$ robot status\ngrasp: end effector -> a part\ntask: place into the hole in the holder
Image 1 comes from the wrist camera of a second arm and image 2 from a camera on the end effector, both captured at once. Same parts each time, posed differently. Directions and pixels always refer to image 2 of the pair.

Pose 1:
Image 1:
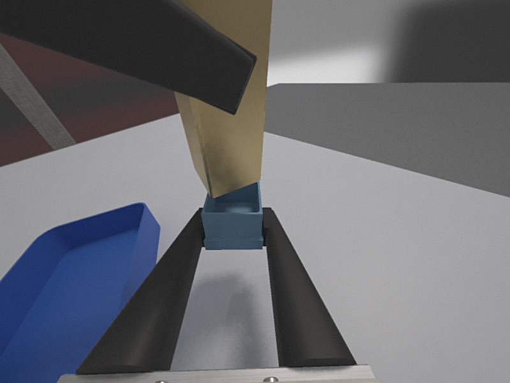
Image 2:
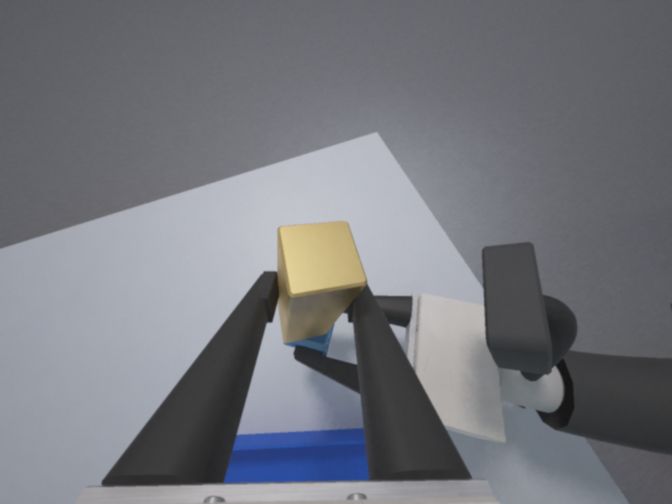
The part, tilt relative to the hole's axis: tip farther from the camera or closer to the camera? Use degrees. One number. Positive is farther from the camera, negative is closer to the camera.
4
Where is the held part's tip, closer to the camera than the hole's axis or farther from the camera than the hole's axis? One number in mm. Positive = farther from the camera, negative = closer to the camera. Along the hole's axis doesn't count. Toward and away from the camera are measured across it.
-2
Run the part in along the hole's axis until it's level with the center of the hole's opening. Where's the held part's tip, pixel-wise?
[302, 322]
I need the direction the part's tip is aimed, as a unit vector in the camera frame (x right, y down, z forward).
[-0.20, 0.49, 0.85]
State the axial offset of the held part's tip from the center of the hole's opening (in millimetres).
14 mm

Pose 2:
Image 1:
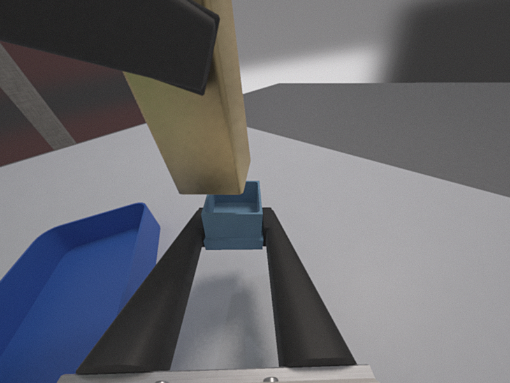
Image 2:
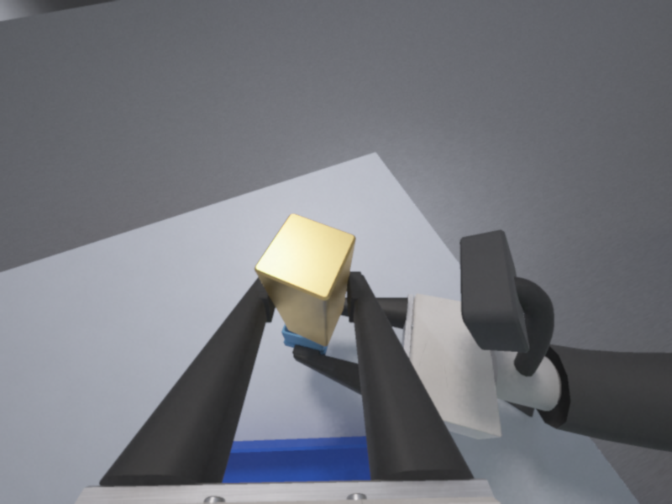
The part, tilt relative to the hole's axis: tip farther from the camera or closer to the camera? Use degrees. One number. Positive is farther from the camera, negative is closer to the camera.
7
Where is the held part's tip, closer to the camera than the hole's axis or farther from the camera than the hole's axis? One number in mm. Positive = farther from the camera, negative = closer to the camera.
-11
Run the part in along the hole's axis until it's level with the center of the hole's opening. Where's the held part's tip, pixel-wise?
[317, 328]
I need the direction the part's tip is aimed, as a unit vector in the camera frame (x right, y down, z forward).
[-0.03, 0.51, 0.86]
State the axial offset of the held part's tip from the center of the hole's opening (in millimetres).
22 mm
